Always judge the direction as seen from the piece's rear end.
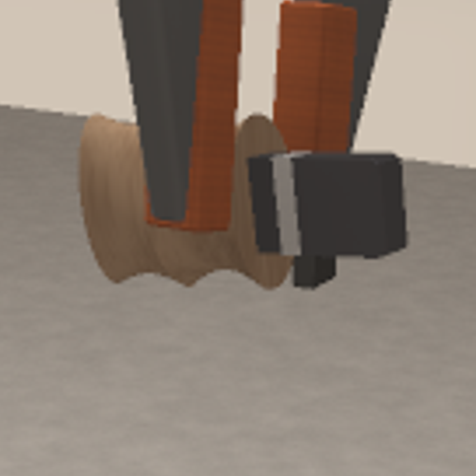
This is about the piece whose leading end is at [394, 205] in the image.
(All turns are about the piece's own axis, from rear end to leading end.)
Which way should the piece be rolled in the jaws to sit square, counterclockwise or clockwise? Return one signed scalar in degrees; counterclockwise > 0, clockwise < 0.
9
